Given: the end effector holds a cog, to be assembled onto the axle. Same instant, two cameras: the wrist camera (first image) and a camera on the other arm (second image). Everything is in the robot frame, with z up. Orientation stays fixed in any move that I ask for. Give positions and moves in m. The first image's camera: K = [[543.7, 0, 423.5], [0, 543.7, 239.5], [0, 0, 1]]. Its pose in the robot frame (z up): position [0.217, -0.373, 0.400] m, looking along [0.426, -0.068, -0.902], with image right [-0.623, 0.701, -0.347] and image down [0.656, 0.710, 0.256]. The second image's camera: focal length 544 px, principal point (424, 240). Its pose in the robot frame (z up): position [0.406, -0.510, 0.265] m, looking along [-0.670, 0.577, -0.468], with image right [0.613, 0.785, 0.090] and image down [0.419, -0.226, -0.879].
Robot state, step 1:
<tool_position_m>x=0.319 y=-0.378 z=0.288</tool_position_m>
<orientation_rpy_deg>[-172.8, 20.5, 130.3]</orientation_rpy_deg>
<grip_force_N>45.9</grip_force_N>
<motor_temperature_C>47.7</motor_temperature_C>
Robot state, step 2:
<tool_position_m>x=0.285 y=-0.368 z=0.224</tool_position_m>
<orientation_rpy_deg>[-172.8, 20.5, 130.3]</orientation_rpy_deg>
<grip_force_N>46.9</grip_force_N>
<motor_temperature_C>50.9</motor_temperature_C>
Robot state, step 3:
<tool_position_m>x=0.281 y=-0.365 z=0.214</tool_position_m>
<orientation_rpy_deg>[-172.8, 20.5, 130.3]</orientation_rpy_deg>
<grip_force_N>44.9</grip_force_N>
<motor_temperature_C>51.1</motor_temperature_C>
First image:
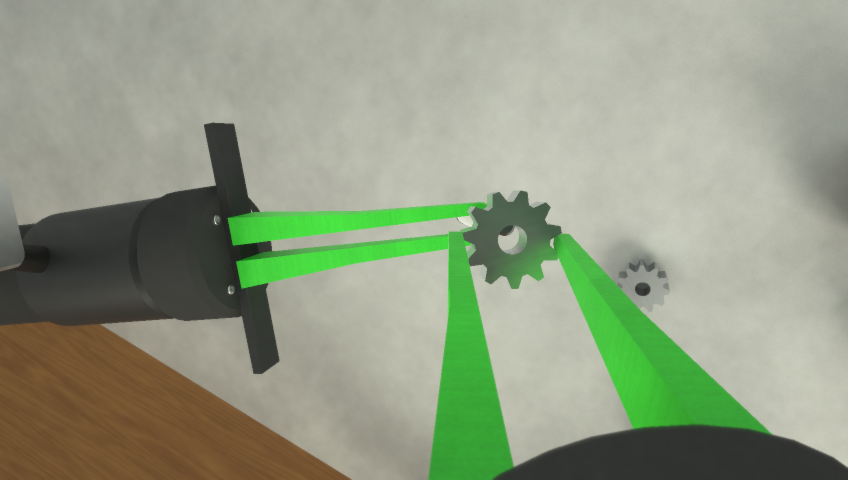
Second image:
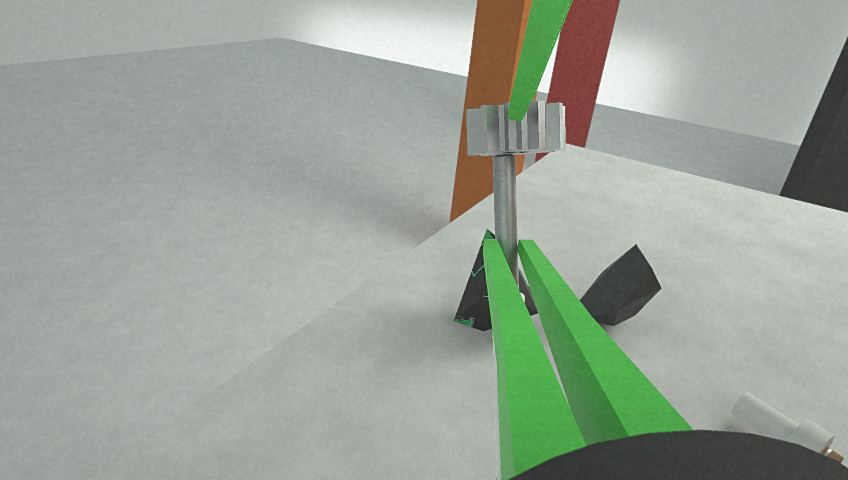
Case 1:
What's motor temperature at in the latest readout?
51.1 C
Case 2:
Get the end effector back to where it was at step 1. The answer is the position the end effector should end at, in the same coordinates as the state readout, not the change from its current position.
x=0.319 y=-0.378 z=0.288
